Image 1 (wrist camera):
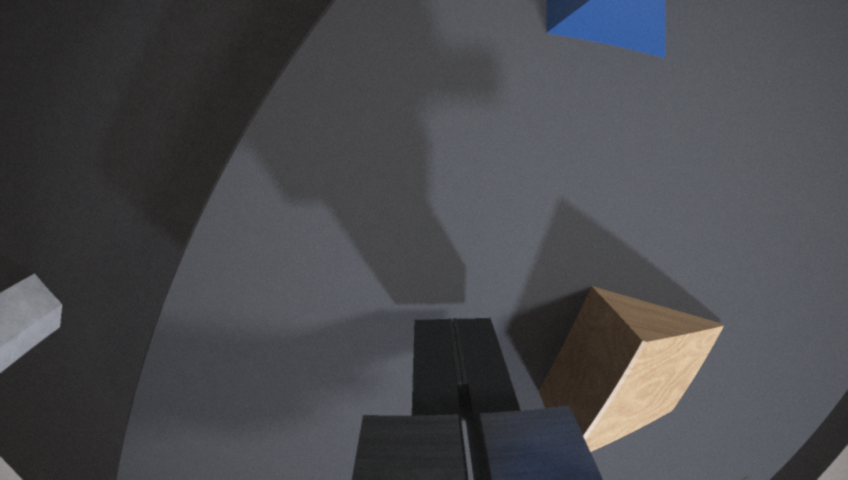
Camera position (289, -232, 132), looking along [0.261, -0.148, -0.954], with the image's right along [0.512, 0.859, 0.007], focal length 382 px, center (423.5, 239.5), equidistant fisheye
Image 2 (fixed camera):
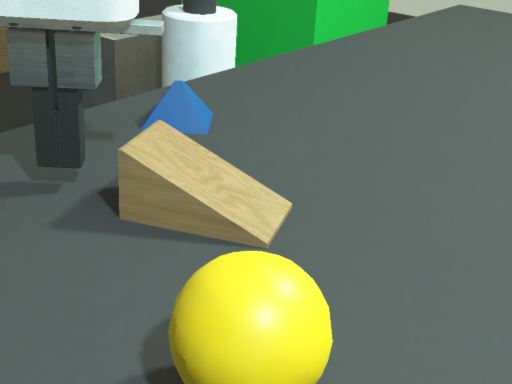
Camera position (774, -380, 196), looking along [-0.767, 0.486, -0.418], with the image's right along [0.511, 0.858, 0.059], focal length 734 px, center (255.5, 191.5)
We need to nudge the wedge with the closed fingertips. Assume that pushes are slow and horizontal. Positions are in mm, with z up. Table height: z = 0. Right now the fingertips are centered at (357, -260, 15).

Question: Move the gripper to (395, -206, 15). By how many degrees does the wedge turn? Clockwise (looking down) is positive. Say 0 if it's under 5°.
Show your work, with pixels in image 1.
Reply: The push goes from (452, 335) to (614, 338).
In image 1, it goes mostly right.
The center of mass is at (633, 371).
The push's line passes above the center of mass.
Pushing right, above the center of mass, turns it clockwise.
Answer: 14

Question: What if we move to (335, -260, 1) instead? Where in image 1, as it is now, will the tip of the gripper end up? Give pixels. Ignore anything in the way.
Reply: (419, 271)

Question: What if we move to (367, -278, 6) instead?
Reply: (422, 362)

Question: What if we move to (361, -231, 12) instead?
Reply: (527, 301)
